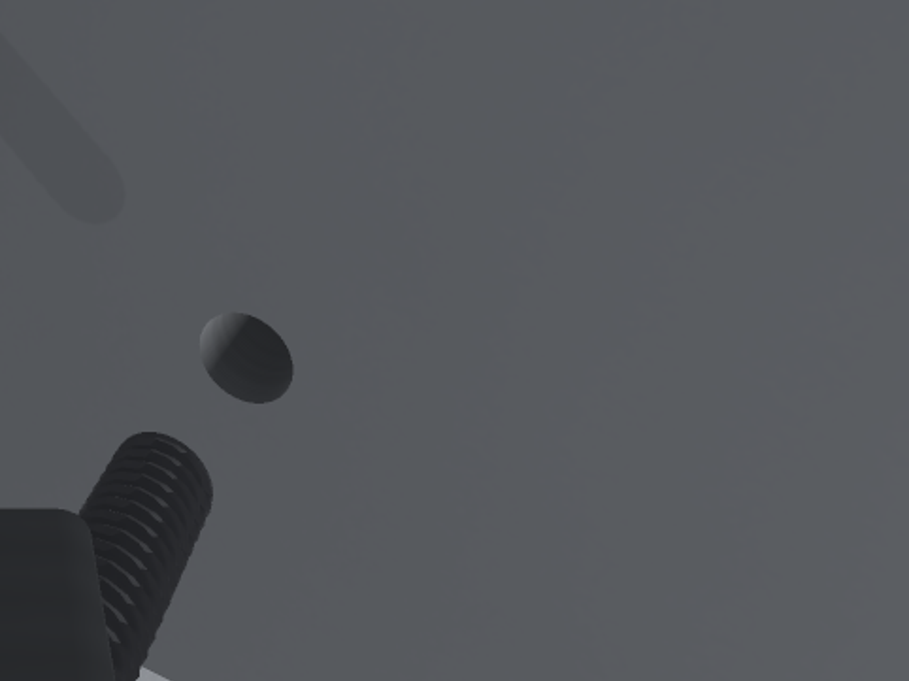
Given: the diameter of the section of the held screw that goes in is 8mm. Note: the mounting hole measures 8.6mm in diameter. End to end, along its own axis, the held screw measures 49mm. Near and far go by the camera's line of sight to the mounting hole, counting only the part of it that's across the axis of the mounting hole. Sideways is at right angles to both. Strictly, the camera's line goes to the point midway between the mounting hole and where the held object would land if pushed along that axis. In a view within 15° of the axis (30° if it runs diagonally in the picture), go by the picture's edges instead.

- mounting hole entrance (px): (245, 358)
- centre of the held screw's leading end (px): (163, 477)
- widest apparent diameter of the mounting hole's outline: 104 px
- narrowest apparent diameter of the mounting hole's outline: 78 px
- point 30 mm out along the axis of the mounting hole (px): (99, 570)
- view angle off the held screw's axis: 39°
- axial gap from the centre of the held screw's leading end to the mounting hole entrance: 19.0 mm
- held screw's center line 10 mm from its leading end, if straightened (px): (106, 561)
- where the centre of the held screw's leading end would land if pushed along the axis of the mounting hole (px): (245, 358)

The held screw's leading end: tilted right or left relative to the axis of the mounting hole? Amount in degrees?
left, 4°

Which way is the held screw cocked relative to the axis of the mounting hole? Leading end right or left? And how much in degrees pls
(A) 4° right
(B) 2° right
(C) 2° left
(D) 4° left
D

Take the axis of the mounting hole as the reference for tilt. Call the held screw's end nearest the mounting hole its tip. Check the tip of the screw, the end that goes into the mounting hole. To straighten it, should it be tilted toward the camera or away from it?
Toward the camera

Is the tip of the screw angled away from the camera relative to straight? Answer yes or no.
yes
